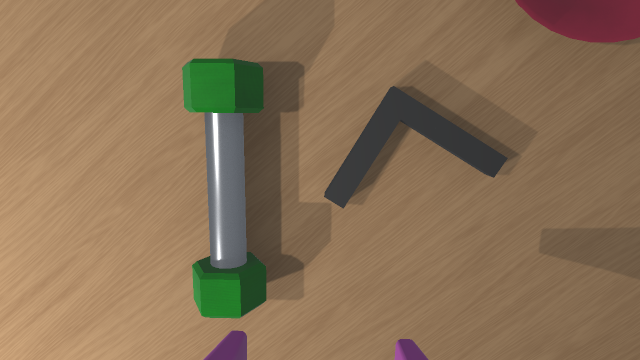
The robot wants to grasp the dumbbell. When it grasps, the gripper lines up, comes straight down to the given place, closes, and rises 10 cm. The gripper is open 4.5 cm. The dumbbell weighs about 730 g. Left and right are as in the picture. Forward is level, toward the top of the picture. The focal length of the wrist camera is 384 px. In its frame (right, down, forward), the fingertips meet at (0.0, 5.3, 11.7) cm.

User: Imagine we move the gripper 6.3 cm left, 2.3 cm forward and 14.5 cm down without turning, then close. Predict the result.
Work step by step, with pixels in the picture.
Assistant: Open fingertips: (198, 186) and (264, 189)
Their height above the table: 1.8 cm
Way in: clear.
The fingers overlap it by 1.6 cm from their tips.
Width at the pads: 2.3 cm
Once gripped, the pads press on it head-on.
Weight: about 730 g
Center of mass: (226, 189), 0.1 cm horizontally from the middle of where it's gripped
The pads can hold that.
Answer: It's held firmly, and lifts cleanly.
